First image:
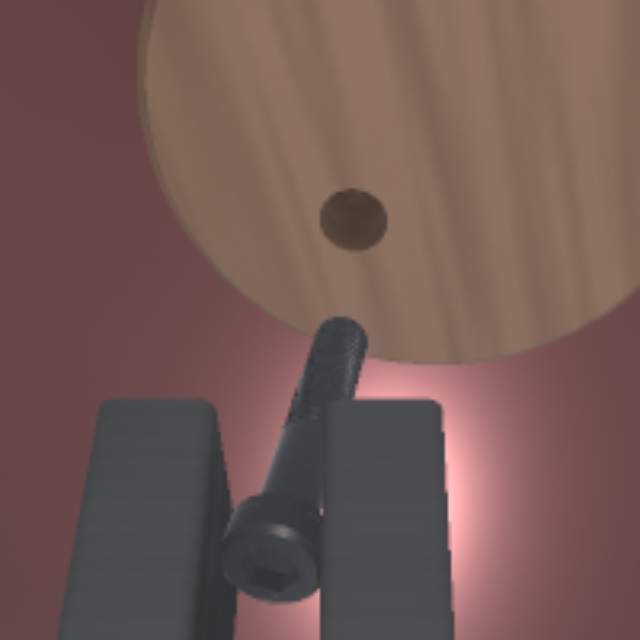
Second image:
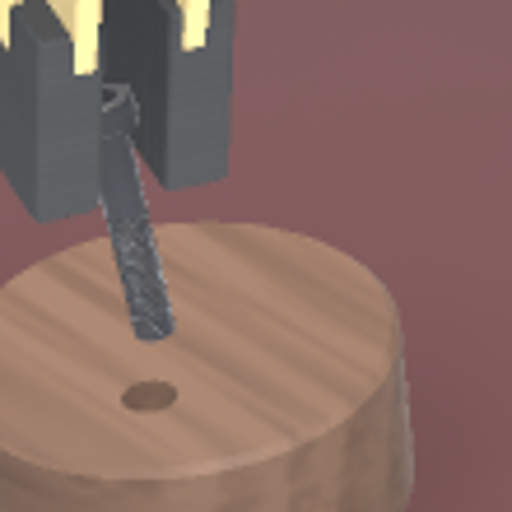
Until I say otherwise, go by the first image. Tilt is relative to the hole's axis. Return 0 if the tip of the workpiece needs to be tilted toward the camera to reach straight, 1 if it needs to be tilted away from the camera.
0

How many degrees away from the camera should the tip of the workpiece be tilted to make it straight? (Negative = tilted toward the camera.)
-4°

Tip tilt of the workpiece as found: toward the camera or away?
As found, the tip is tilted 4° away from the camera.

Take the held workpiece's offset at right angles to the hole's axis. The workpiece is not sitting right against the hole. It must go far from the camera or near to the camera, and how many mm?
Near to the camera, by 4.9 mm.

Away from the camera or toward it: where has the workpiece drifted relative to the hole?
Away from it

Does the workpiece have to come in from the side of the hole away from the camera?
Yes

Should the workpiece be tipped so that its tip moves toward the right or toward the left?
Its tip should move toward the left.

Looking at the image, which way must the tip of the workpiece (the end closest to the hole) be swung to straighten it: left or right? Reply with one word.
left
